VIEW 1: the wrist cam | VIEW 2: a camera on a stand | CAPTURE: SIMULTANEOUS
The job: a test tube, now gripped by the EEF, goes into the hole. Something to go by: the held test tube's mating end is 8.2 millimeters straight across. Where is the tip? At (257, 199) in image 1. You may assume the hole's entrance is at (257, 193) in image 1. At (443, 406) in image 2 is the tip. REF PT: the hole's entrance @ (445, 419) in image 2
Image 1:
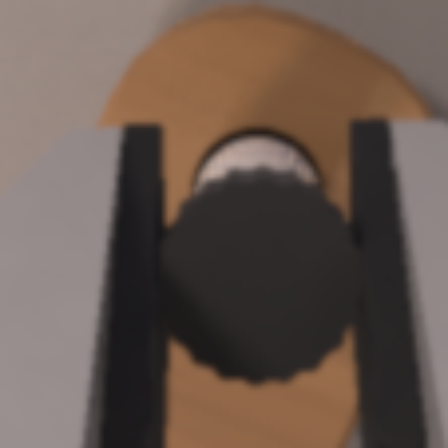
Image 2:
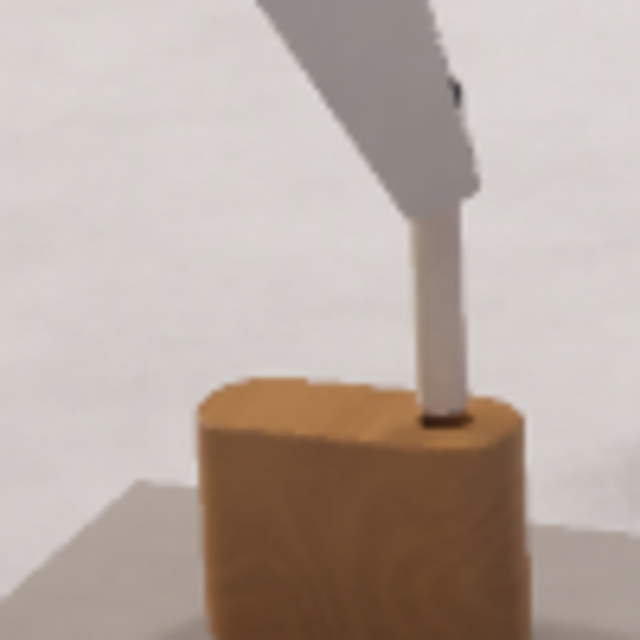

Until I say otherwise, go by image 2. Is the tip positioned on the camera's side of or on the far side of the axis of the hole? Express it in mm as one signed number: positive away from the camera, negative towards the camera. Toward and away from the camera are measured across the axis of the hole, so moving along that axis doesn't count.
0
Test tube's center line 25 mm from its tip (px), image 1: (258, 232)
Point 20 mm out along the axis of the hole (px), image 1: (258, 218)
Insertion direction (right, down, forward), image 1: [-0.03, -0.07, 1.00]
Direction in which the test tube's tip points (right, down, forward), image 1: [-0.03, -0.07, 1.00]
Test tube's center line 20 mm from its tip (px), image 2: (438, 286)
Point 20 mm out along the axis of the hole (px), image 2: (440, 299)
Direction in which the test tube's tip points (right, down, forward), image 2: [0.04, 0.95, 0.30]
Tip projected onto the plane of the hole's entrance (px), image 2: (444, 419)
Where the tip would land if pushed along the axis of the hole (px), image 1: (257, 197)

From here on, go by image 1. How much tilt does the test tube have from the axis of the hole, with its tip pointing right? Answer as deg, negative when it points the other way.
0.0
